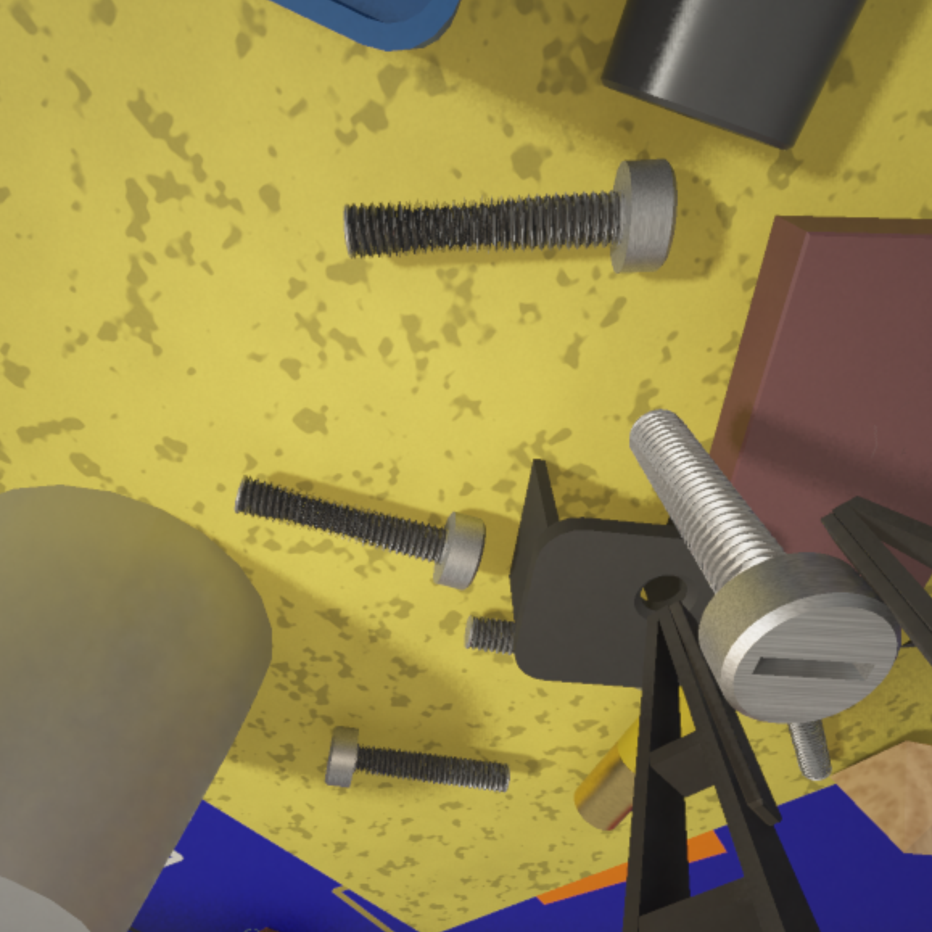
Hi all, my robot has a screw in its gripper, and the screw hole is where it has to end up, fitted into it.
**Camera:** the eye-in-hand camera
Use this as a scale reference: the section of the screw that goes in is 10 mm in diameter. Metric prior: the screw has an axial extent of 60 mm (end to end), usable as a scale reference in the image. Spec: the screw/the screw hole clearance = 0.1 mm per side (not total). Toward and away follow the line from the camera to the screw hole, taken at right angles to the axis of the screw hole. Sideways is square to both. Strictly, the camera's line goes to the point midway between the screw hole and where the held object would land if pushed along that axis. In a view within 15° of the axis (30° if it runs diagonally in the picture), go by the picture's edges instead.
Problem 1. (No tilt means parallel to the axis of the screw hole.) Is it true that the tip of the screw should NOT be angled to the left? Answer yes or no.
yes
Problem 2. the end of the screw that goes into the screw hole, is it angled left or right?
left
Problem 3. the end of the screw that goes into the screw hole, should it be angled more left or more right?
right
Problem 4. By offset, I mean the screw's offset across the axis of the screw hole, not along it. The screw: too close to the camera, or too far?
Too close
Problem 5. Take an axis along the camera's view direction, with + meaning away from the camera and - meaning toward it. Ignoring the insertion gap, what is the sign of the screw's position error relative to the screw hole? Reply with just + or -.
-
